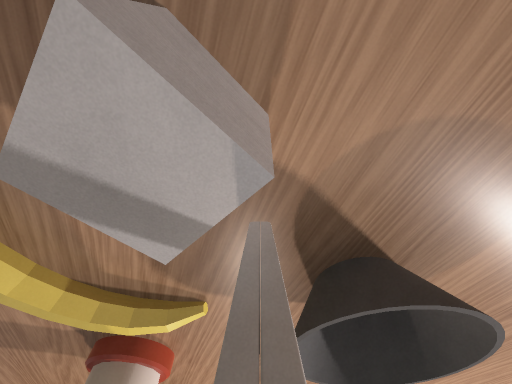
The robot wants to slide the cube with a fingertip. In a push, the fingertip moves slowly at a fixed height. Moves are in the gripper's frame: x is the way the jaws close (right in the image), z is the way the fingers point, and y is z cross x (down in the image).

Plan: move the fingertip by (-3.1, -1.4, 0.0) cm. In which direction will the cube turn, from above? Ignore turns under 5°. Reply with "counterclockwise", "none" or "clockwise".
clockwise

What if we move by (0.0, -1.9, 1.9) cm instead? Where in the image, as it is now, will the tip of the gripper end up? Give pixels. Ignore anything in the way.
(260, 164)

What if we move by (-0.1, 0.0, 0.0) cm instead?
(257, 228)
